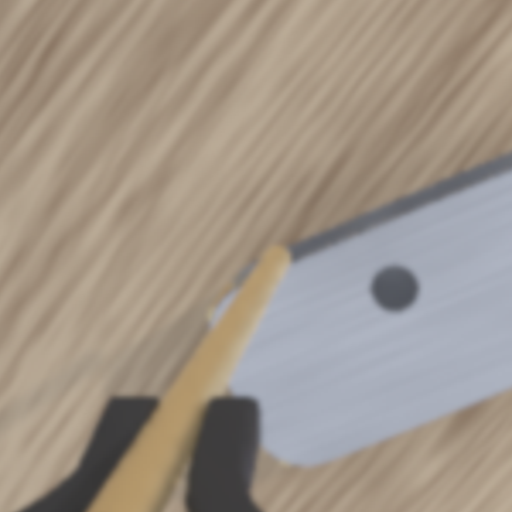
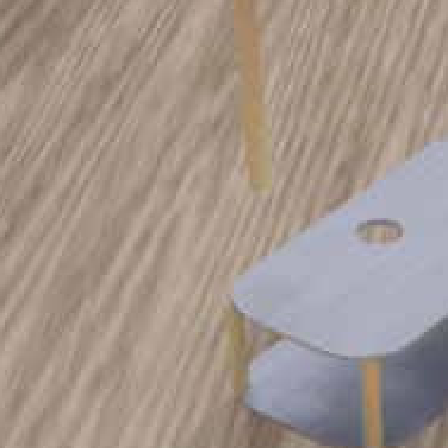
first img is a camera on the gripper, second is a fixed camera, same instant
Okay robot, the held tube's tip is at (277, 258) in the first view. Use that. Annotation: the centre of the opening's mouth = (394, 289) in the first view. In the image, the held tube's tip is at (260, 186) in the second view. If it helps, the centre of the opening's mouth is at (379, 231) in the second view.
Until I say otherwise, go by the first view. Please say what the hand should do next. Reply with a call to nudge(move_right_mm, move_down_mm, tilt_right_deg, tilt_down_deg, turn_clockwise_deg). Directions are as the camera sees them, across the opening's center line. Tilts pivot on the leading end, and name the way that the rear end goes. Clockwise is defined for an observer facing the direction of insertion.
nudge(29.2, 12.0, 0, 3, 0)

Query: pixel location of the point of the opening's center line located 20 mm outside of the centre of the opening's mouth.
(395, 308)

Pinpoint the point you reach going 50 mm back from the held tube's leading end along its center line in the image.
(252, 299)

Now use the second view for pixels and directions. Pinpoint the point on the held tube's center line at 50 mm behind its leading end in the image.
(246, 17)

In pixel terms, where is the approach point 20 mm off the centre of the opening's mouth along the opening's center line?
(377, 169)

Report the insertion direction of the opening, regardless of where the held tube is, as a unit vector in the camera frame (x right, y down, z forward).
[0.04, 0.83, 0.56]

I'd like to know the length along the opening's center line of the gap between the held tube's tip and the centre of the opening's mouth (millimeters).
17.8 mm

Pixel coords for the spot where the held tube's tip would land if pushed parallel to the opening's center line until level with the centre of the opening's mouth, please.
(264, 241)

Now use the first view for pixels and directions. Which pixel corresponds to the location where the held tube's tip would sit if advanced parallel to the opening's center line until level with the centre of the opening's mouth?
(284, 245)
